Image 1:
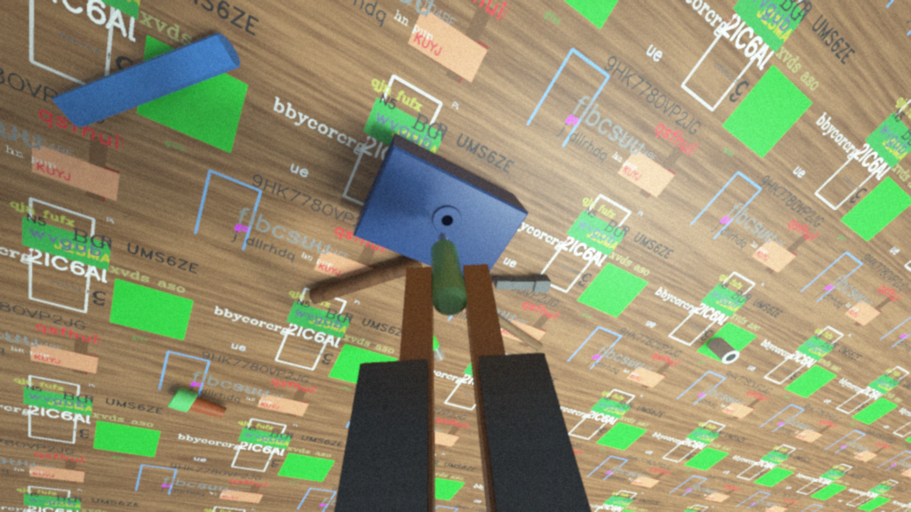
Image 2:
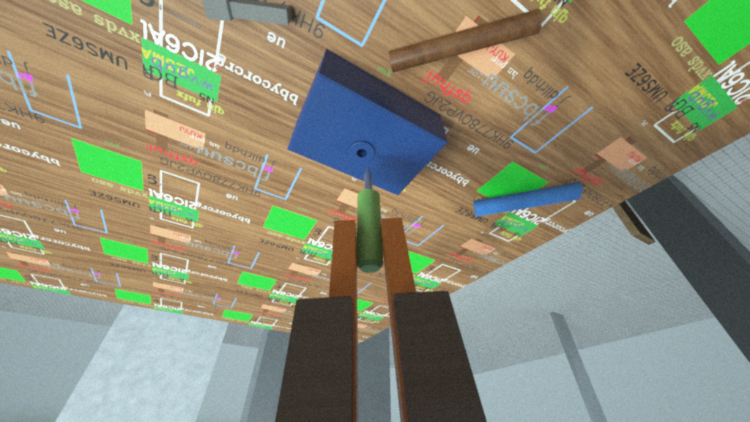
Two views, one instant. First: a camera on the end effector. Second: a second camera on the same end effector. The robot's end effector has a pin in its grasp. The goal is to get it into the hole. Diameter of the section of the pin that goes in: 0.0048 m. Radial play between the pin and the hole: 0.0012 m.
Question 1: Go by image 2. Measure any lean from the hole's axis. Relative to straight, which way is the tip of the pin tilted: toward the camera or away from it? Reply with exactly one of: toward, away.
toward
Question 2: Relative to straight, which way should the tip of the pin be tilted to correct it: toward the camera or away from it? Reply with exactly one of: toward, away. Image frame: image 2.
away
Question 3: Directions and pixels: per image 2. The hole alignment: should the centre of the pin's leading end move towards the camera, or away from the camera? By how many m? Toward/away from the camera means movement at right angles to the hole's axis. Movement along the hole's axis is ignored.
away, 0.0010 m
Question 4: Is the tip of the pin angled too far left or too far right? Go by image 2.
Too far left
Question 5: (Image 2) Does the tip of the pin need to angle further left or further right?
Further right
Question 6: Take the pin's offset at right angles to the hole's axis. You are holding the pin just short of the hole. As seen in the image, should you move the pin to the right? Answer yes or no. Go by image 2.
No
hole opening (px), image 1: (447, 220)
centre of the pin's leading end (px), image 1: (441, 232)
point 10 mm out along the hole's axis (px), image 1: (449, 227)
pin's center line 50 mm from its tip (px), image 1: (447, 278)
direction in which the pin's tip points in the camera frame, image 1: [-0.08, -0.45, 0.89]
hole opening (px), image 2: (361, 153)
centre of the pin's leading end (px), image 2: (368, 166)
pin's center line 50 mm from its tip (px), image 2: (369, 234)
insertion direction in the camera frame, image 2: [0.01, -0.76, 0.65]
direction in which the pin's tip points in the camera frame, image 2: [-0.03, -0.80, 0.60]
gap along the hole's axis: 0.0142 m
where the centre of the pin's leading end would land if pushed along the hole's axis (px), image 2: (368, 152)
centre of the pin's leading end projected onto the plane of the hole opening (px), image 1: (439, 222)
